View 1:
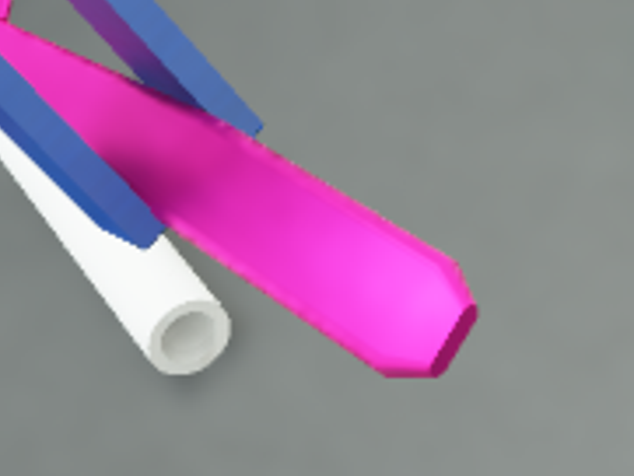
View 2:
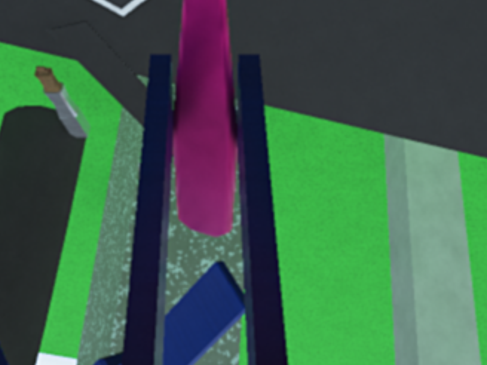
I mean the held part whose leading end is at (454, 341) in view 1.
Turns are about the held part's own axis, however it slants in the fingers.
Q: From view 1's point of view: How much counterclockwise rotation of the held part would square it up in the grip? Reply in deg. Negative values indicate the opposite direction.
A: -16.9
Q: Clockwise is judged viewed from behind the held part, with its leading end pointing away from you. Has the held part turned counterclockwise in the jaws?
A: No
